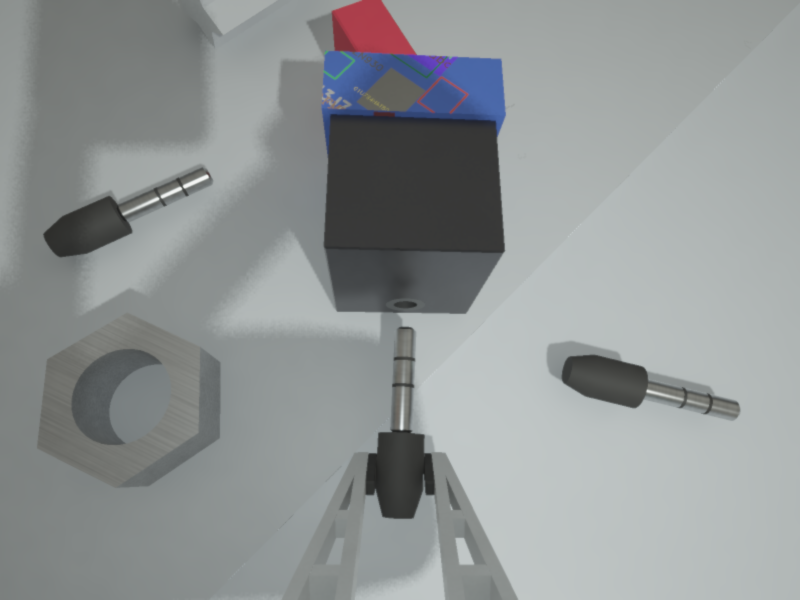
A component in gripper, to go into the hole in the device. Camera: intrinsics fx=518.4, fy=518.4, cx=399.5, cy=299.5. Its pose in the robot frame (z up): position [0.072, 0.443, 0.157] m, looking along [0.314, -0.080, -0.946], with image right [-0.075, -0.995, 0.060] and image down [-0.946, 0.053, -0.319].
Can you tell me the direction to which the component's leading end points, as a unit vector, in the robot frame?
[0.99, -0.12, 0.03]

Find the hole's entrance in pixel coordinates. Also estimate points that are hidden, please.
(405, 304)

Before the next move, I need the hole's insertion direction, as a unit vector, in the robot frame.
[1.00, -0.08, 0.00]

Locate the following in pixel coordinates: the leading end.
(405, 328)

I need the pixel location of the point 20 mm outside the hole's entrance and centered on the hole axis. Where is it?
(405, 371)

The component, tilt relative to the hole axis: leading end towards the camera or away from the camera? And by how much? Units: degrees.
Towards, 1.3°

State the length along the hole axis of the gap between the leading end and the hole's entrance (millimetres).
7 mm

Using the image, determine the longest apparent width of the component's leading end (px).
15 px

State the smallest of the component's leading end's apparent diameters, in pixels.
4 px

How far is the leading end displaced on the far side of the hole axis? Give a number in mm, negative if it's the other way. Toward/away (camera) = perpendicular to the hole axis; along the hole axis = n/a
0

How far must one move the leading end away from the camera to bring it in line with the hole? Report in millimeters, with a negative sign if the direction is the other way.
0

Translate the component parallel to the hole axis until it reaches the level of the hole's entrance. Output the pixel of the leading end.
(405, 304)

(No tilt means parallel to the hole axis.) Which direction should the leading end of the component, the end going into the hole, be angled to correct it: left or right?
left

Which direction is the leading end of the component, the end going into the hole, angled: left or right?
right
